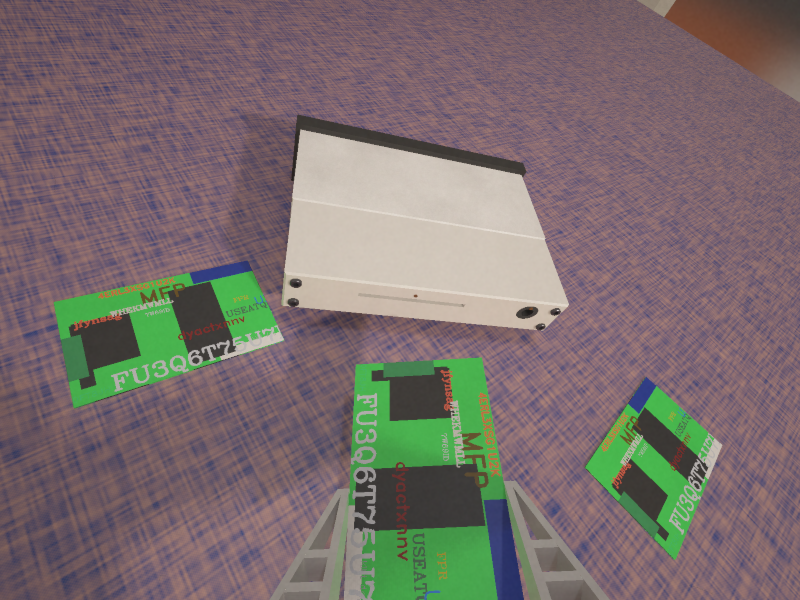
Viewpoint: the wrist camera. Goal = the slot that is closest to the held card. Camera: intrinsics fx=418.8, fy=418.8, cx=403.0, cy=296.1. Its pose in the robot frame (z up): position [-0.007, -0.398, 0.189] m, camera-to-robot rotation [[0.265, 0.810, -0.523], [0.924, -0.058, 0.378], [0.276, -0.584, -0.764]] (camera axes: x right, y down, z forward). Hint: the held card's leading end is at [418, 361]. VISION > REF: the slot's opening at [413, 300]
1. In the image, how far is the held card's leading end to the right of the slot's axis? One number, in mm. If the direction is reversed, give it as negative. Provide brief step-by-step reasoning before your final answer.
Tip at [418, 361], slot at [413, 300]
Gap along the axis ≈ 38.2 mm
Pushed straight in, it lands at [411, 290]
Its miss has a component of 1.1 px to the left
Scale that way ≈ 2.04 px/mm
Offset = 1.1 / 2.04 = 0.5 mm
Final answer: -0.5
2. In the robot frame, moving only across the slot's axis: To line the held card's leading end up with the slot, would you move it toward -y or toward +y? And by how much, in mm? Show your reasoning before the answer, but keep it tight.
Move to the right ≈ 0.5 mm, along [0.19, 0.92, 0.35]
Move away from the viewer ≈ 8.5 mm, along [0.07, 0.35, -0.94]
y: 0.5 × 0.92 + 8.5 × 0.35 = 3.4 mm
Final answer: +y, 3.4 mm
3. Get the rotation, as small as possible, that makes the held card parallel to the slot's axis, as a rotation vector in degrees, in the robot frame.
[1, 3, 4]
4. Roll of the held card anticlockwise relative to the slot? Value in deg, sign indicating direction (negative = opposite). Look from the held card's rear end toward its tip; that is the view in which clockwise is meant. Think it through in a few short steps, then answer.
Across its tip, its midline runs from [359, 364] to [478, 357]
Matched to the slot, that would run from [359, 353] to [473, 368]
So it's rolled about 19° anticlockwise
Final answer: 19
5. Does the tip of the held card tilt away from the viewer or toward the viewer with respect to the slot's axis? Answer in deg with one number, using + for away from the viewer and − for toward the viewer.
4
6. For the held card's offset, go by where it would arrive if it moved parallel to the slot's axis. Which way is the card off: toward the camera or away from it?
Toward the camera, 8.5 mm.
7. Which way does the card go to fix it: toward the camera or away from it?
Away from the camera, 8.5 mm.
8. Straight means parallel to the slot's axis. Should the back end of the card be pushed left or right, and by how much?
Right, 2°
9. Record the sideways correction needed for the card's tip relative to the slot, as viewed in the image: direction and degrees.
Left, 2°
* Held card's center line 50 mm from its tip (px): [426, 483]
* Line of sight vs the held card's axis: 59°
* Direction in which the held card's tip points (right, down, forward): [-0.03, -0.76, 0.64]
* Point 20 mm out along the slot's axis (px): [417, 334]
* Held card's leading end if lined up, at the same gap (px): [420, 369]
